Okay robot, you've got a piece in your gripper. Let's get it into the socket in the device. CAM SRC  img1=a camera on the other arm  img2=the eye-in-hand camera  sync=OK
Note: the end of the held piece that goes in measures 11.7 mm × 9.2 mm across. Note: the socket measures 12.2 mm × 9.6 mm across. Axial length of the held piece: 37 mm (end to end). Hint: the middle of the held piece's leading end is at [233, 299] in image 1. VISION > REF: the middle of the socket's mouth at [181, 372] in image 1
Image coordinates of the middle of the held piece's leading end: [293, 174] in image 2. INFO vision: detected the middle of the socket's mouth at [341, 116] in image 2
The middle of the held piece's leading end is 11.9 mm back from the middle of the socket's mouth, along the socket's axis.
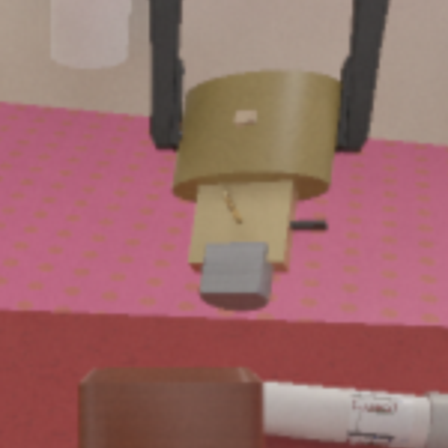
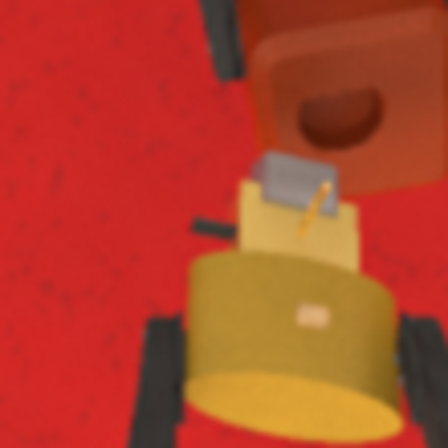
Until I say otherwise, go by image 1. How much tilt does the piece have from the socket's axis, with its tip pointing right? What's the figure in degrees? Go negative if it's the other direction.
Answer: -7

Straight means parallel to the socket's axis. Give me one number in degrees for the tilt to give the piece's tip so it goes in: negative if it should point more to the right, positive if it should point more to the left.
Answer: -7°

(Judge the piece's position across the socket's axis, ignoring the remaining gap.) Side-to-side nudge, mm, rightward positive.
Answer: -8 mm

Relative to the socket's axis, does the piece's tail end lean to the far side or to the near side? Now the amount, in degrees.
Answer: 12 deg to the far side

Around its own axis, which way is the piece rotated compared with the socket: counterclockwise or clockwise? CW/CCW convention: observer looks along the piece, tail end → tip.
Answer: Clockwise
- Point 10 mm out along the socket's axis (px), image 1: [181, 311]
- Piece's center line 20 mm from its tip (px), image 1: [248, 186]
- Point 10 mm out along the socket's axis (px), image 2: [354, 156]
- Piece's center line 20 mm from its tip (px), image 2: [293, 291]
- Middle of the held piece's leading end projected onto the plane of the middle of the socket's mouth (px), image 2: [281, 126]
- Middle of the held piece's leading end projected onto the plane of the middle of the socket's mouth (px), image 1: [233, 372]

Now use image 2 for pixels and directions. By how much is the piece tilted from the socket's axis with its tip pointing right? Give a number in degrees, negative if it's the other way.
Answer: 11

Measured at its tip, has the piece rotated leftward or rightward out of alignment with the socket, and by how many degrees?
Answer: Rightward, 11°
